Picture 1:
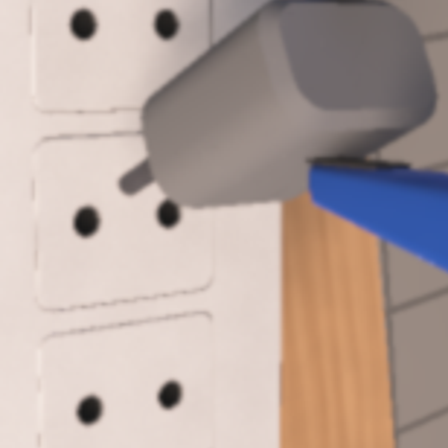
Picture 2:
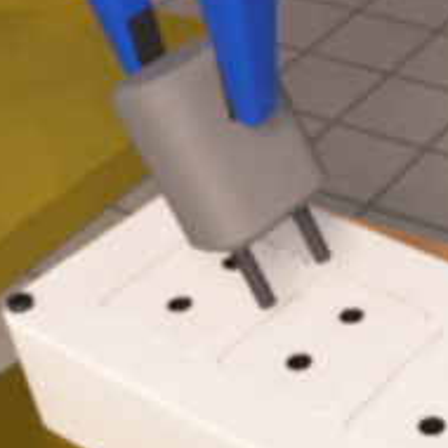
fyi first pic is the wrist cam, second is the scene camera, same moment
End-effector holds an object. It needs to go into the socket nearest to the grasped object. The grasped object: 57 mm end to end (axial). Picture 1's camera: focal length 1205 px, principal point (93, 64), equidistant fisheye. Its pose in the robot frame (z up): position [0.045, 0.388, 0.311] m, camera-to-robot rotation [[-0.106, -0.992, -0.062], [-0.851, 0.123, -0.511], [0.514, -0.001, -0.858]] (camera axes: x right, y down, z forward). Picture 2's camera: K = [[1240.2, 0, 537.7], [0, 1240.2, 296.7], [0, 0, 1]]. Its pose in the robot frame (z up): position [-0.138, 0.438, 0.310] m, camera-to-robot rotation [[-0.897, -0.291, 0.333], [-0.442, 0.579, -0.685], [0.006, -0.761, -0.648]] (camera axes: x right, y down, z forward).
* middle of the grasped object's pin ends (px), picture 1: (170, 183)
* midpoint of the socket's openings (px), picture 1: (128, 217)
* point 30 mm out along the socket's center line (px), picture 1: (221, 235)
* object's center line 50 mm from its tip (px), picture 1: (332, 75)
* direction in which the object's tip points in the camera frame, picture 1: [-0.45, 0.41, 0.79]
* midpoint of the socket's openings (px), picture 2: (325, 338)
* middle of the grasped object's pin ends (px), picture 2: (297, 282)
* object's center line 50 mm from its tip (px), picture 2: (196, 86)
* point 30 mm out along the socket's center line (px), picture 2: (311, 236)
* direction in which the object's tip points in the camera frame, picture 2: [0.35, 0.83, 0.44]
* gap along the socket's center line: 12.6 mm
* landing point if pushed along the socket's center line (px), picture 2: (303, 323)
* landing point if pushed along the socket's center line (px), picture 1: (133, 177)

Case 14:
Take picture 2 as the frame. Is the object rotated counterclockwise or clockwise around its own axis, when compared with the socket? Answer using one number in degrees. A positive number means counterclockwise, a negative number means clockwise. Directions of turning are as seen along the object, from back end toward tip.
-1.0

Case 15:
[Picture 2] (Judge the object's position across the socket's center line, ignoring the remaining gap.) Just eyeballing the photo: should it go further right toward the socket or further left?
It should go further right.

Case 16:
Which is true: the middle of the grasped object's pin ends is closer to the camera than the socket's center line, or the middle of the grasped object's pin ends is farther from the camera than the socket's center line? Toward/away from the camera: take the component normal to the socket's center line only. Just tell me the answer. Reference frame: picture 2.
farther

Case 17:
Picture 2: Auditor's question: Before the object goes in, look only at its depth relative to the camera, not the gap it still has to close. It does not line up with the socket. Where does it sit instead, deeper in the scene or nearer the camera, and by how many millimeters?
Deeper in the scene, 6.4 mm

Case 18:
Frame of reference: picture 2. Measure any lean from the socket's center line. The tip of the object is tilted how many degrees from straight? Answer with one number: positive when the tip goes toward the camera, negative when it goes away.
+17.0°

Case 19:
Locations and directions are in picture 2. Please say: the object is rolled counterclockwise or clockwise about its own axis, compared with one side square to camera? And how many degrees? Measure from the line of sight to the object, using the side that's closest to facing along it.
counterclockwise, 33.5°
